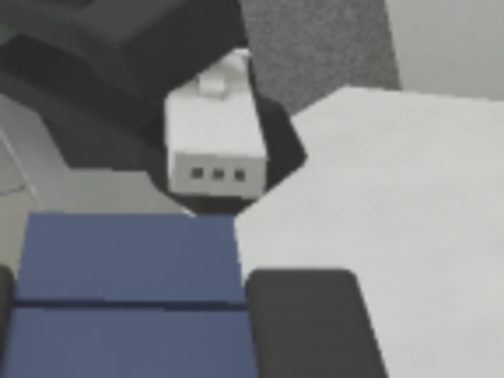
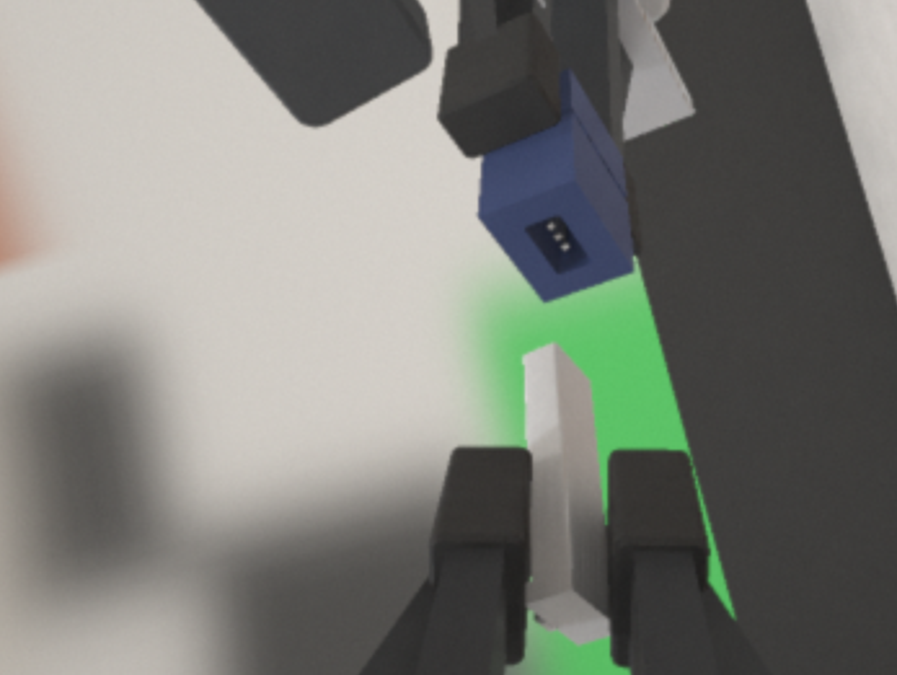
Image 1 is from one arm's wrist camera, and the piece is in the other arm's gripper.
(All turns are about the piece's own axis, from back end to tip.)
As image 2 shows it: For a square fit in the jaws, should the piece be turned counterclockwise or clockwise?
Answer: Clockwise

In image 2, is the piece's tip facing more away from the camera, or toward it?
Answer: Away

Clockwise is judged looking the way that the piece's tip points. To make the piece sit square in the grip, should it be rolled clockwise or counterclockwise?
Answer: Clockwise

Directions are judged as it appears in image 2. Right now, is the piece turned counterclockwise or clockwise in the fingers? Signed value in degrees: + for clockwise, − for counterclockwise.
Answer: -29
